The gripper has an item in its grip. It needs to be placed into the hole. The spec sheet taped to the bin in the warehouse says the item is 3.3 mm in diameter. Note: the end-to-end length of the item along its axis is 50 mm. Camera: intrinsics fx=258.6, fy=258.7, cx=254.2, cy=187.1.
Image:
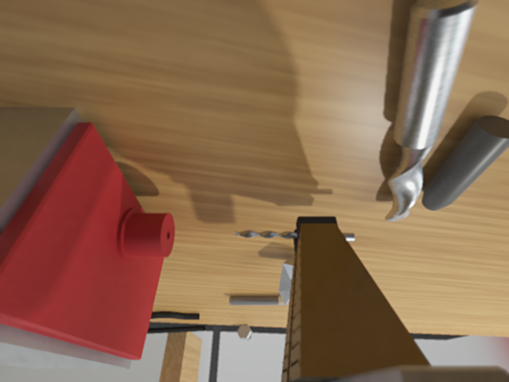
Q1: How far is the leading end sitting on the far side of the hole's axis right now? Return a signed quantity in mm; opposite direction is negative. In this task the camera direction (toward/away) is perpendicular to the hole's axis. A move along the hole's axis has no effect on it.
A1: 3.7

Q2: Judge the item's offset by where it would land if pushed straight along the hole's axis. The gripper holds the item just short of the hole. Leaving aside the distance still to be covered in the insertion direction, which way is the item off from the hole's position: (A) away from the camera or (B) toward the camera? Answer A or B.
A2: A

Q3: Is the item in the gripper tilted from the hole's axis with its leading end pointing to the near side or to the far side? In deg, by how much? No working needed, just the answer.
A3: 2° to the near side

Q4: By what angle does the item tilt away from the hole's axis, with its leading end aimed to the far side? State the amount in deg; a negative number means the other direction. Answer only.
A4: -2
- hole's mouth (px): [168, 234]
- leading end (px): [235, 233]
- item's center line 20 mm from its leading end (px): [283, 234]
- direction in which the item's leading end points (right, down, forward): [-1.00, -0.03, -0.03]
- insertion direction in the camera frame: [-1.00, -0.01, -0.01]
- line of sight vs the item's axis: 88°
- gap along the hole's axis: 26.2 mm
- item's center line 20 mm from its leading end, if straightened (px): [283, 233]
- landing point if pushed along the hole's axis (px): [171, 233]
